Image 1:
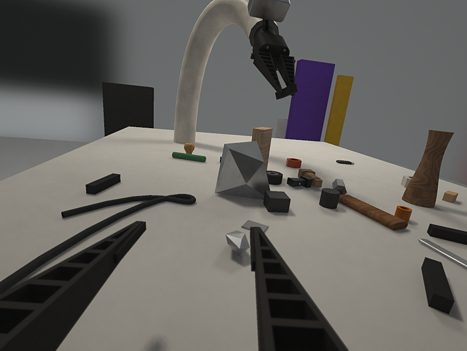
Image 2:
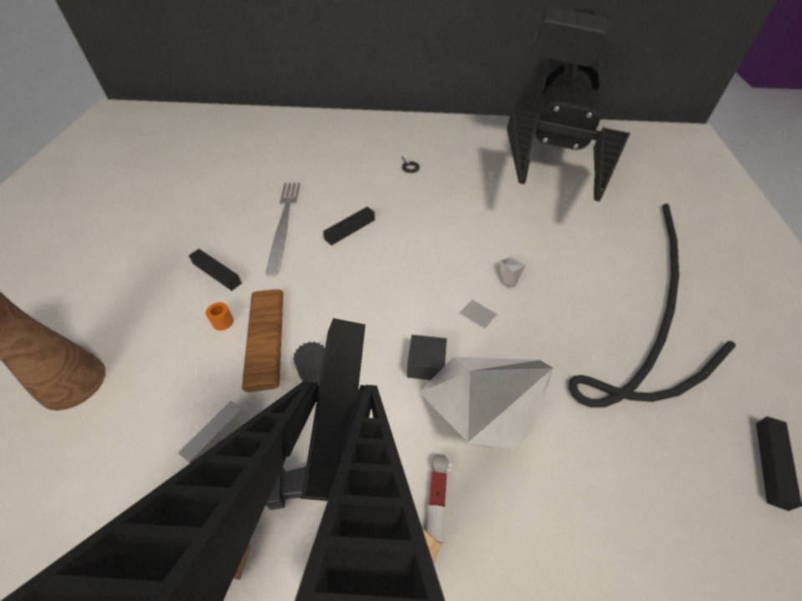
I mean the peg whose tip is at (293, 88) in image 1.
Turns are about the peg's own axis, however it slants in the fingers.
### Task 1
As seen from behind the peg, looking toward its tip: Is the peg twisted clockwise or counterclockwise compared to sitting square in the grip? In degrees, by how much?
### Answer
Clockwise, 18.6 degrees
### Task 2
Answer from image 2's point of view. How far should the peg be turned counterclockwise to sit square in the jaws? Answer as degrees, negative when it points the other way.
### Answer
18.6
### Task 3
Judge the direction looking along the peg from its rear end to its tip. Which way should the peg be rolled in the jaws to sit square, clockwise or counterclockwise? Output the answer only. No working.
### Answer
Counterclockwise
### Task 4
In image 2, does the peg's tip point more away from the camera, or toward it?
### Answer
Away
